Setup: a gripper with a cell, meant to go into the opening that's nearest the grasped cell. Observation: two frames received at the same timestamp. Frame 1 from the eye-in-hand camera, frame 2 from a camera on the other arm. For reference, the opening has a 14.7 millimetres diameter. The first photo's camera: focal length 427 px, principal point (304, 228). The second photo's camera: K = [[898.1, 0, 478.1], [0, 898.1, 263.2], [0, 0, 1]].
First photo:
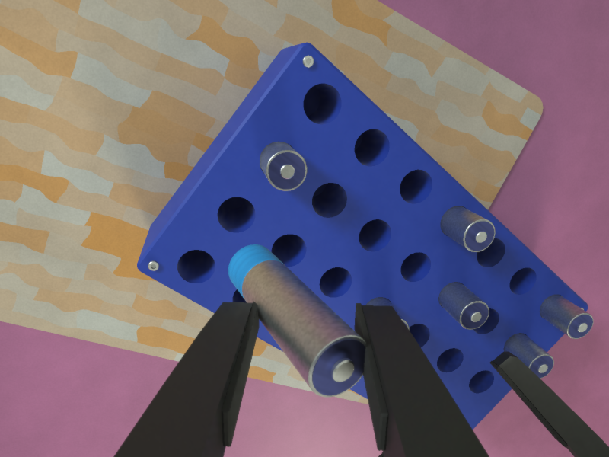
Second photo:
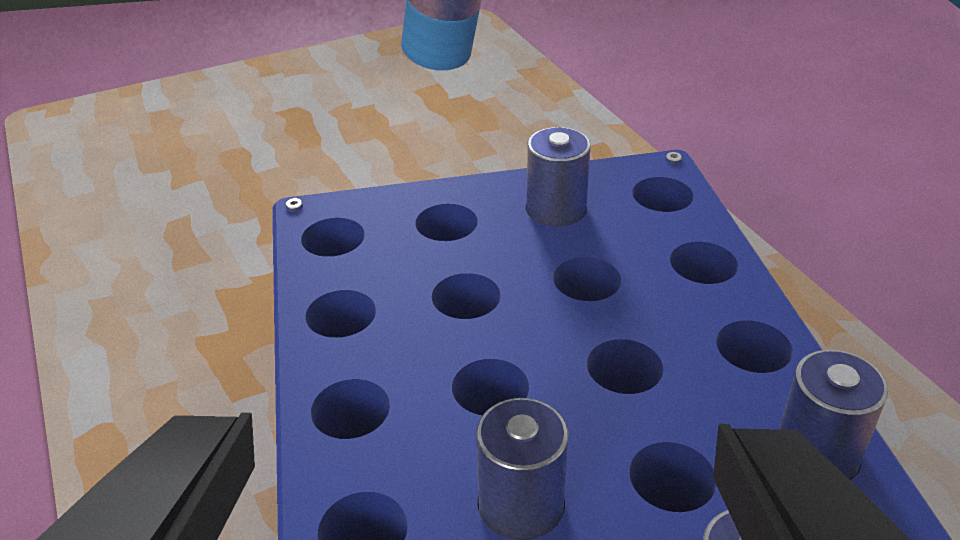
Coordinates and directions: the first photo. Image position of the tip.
(251, 266)

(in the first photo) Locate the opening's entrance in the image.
(236, 215)

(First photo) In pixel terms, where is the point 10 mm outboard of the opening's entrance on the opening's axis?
(238, 223)

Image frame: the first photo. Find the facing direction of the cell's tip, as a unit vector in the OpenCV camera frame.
[-0.46, -0.33, 0.82]

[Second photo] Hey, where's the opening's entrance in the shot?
(446, 221)

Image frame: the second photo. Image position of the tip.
(436, 49)

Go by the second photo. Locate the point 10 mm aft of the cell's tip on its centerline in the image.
(442, 7)

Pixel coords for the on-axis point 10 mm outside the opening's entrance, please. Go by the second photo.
(444, 186)

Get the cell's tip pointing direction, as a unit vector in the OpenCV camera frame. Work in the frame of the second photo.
[-0.16, 0.63, 0.76]

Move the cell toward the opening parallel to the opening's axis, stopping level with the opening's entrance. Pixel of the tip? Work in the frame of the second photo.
(445, 226)

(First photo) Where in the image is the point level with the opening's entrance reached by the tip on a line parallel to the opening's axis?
(239, 218)

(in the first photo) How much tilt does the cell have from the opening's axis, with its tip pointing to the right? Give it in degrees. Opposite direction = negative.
-14.6

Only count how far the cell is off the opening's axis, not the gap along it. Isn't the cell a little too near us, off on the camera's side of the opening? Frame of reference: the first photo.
No

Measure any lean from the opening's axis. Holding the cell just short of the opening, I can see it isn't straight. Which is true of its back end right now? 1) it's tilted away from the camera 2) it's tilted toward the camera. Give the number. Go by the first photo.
1

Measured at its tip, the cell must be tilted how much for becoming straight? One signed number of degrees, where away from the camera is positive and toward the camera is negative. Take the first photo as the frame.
+3.8°

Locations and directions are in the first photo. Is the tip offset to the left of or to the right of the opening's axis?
Right

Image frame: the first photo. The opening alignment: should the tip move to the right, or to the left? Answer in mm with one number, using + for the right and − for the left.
-0.9

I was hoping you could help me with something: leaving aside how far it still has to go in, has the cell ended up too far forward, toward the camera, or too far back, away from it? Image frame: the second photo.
forward

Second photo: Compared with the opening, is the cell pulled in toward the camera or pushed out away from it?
Pulled in
